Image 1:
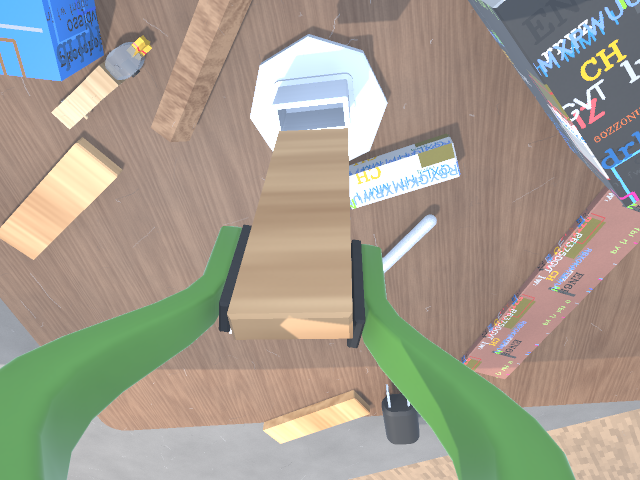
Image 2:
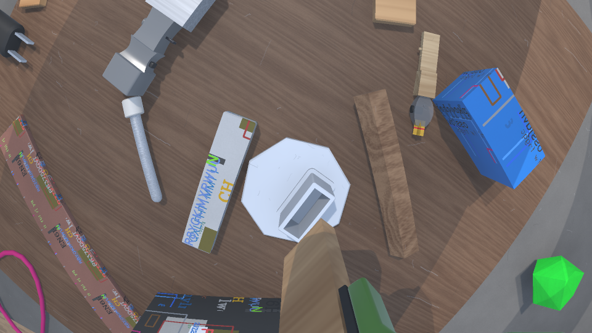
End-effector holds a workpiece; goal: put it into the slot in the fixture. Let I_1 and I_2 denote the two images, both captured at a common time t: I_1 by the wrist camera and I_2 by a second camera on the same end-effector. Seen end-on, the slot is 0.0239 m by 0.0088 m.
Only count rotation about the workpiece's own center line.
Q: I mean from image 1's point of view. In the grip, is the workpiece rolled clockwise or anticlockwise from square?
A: Anticlockwise

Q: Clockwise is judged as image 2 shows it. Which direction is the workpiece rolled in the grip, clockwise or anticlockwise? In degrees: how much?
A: 11.6 degrees anticlockwise
